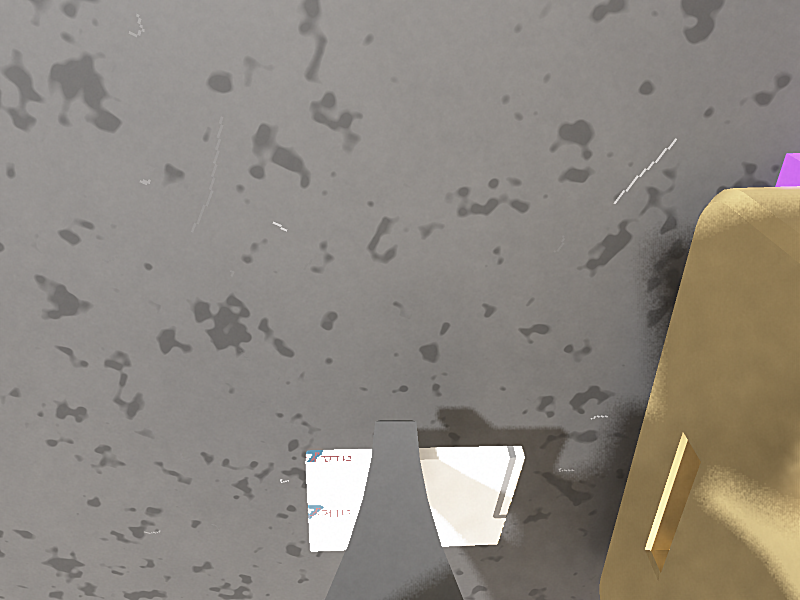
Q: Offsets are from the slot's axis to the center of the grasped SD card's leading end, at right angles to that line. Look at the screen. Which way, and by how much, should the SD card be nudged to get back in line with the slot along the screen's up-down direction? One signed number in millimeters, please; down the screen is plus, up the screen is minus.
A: +2.6 mm

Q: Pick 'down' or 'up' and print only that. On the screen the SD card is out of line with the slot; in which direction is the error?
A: up

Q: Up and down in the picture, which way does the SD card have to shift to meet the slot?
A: Down

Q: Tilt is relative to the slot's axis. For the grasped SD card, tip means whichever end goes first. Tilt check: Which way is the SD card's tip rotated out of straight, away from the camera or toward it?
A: The tip is rotated 6° away from the camera.

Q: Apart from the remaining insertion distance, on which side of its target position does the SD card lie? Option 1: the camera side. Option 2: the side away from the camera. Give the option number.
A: 2
